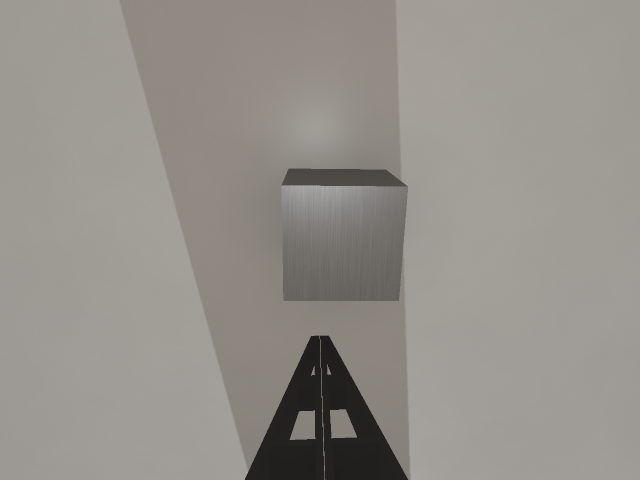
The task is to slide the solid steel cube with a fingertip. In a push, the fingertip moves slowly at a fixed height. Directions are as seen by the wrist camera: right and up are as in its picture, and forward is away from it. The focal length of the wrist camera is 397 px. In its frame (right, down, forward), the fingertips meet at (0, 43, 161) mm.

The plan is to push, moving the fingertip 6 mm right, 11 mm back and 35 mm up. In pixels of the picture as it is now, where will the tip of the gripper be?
(335, 261)

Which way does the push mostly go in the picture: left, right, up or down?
up

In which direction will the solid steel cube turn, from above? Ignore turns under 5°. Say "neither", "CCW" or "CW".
neither

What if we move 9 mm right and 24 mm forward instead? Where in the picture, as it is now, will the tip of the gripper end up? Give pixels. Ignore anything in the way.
(340, 333)

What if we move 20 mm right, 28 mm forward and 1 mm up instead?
(362, 327)
